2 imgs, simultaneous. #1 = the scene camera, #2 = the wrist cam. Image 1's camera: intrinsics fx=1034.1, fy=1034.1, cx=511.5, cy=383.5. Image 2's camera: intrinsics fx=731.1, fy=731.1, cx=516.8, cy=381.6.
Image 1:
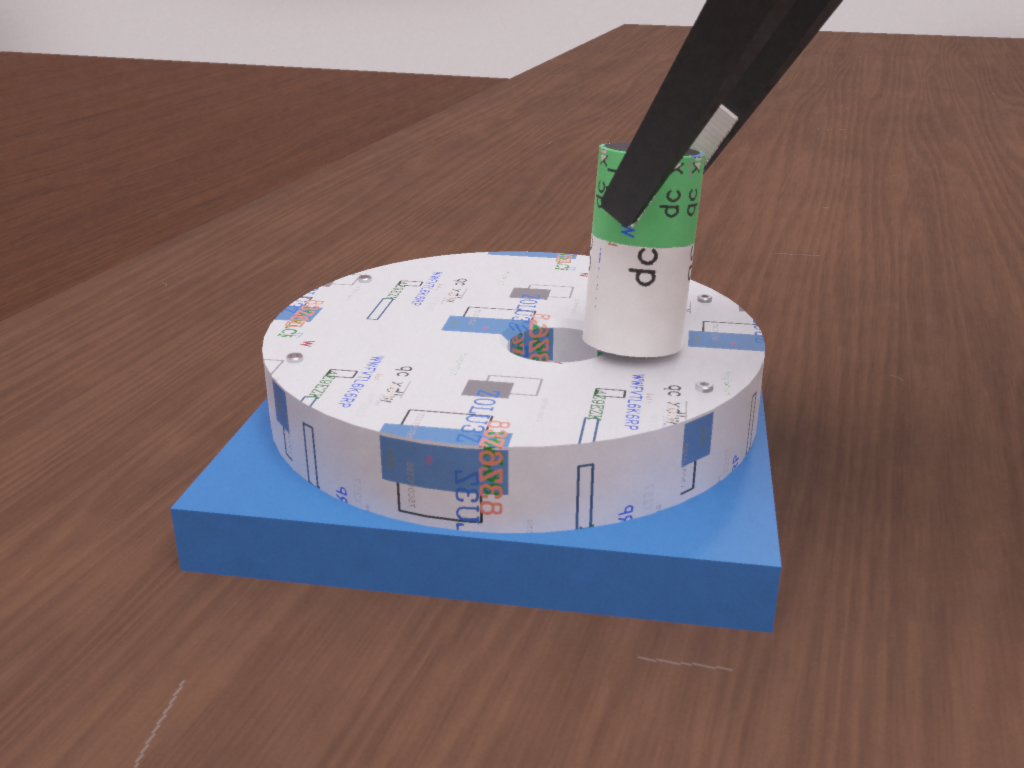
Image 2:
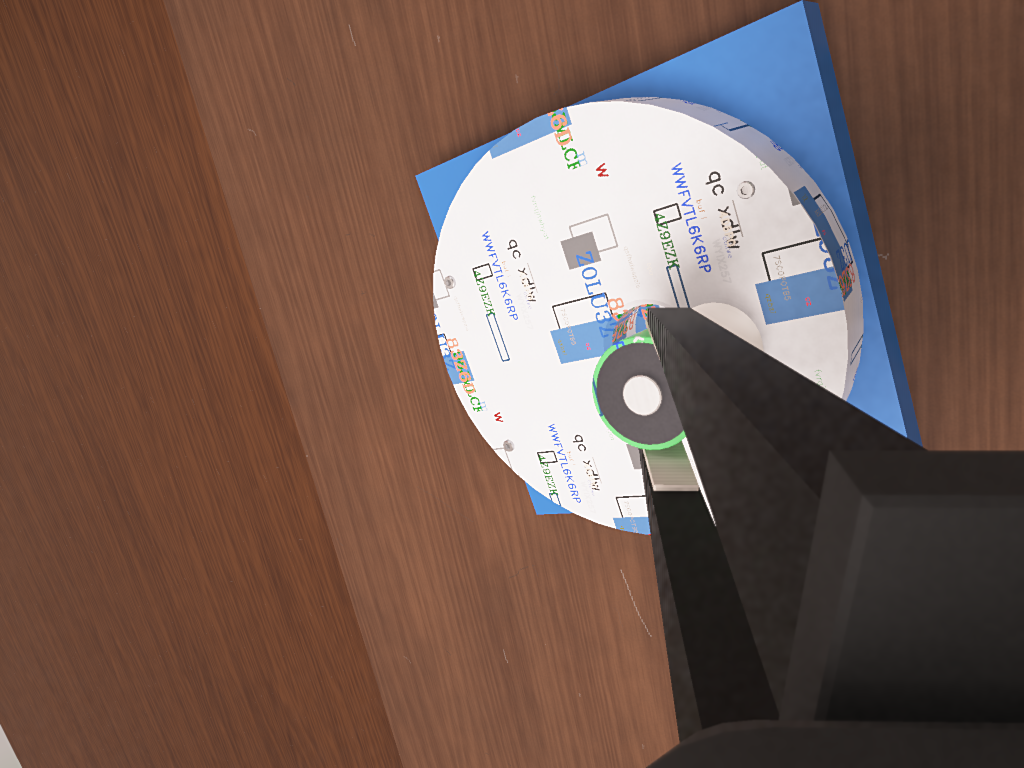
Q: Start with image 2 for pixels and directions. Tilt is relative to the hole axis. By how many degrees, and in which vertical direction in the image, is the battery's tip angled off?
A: 7° down

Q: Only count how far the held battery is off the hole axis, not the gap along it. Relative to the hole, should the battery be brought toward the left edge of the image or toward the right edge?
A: It should be brought toward the left edge.

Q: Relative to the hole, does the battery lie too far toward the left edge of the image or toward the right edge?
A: It lies too far toward the right edge.

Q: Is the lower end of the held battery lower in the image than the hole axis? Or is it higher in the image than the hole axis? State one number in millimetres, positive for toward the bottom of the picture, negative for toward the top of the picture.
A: -5

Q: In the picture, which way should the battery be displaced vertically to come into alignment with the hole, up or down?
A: Down
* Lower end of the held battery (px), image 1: [631, 342]
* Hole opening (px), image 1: [556, 339]
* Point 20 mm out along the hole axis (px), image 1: [558, 268]
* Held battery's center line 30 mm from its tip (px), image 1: [643, 229]
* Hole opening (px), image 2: [650, 349]
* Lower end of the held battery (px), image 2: [715, 349]
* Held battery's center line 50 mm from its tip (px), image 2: [643, 394]
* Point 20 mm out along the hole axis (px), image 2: [621, 373]
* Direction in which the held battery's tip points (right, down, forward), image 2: [0.54, -0.24, 0.81]
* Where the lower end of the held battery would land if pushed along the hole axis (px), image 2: [717, 347]
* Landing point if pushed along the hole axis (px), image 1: [631, 348]
